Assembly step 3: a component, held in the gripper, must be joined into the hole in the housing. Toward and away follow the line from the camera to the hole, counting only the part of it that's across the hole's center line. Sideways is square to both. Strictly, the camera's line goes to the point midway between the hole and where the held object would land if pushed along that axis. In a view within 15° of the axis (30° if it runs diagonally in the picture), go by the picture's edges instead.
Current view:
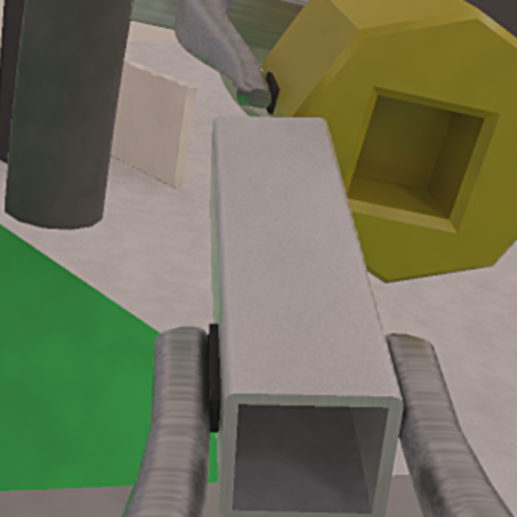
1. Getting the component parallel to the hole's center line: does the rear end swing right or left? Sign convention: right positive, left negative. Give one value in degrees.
6

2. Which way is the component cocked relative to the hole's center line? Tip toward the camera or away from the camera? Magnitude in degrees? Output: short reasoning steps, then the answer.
If it were straight, the component would be seen about 20° from end-on
It's seen about 28° from end-on
Its rear end leans 28 - 20 = 8° away from the camera, so its tip points toward the camera
Answer: Toward, 8°

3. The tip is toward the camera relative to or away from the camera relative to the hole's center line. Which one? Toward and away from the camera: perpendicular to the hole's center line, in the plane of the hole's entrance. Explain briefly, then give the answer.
Tip at (266, 168), hole at (416, 161)
Gap along the axis ≈ 17.6 mm
Pushed straight in, it lands at (257, 139)
Its miss has a component of 96.1 px toward the camera
Scale that way ≈ 4.79 px/mm
Offset = 96.1 / 4.79 = 20.1 mm
Answer: Toward

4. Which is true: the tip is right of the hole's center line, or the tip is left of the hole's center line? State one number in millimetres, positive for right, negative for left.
-24.6

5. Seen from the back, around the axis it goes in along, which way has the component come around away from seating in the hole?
Counterclockwise

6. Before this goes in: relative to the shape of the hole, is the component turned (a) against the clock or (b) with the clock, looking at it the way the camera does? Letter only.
a

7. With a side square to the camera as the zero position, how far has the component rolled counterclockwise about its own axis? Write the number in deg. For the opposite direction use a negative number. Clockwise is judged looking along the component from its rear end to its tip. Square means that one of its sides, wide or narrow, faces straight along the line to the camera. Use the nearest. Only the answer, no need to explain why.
-10

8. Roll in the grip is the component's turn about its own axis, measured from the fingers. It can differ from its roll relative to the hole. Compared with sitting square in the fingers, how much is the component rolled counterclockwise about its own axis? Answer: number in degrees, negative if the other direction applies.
1

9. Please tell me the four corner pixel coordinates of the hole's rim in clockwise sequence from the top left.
(379, 97), (487, 120), (451, 223), (347, 201)

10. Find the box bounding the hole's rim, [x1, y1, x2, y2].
[347, 97, 487, 223]

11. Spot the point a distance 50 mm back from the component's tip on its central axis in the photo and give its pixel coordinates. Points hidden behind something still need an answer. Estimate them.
(290, 340)

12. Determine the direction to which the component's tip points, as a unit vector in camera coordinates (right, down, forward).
[0.03, -0.51, 0.86]
